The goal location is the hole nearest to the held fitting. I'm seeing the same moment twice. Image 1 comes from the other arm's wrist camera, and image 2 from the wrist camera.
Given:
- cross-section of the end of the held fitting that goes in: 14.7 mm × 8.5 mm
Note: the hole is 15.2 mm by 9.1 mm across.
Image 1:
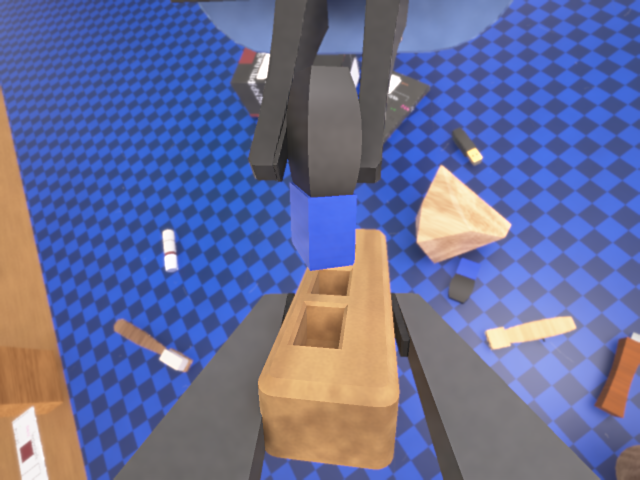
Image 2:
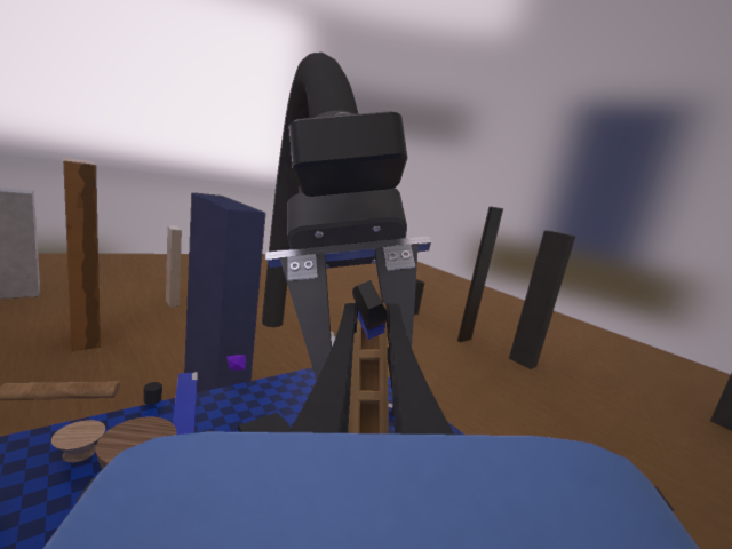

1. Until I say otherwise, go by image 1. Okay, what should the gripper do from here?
Roll the held fitting 25° clockwise, as seen from its rear end. Then guide it straight in.

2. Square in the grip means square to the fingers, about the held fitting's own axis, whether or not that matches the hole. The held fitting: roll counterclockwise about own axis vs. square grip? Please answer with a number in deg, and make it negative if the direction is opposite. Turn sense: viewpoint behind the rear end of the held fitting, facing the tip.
25

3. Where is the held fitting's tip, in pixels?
(320, 253)

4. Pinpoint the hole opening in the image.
(320, 322)

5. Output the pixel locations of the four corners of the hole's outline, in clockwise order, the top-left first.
(306, 302), (344, 305), (338, 346), (292, 342)

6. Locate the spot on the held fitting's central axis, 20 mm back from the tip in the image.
(320, 150)

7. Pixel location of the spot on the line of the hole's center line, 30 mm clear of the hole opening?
(320, 183)

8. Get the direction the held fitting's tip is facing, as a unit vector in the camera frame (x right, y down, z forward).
[0.00, 0.94, 0.34]

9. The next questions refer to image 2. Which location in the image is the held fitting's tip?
(369, 323)

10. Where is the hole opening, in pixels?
(370, 334)

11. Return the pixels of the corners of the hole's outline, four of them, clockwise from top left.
(361, 320), (378, 320), (378, 349), (361, 349)

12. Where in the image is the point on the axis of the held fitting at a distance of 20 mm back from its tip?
(369, 307)

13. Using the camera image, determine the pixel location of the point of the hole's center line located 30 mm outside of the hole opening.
(369, 312)

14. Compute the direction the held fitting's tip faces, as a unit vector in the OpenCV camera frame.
[0.01, 0.47, 0.88]

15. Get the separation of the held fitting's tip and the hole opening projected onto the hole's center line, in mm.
16

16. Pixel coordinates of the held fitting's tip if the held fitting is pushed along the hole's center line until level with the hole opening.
(369, 334)

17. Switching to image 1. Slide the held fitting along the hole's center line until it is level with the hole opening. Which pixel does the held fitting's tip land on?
(320, 322)
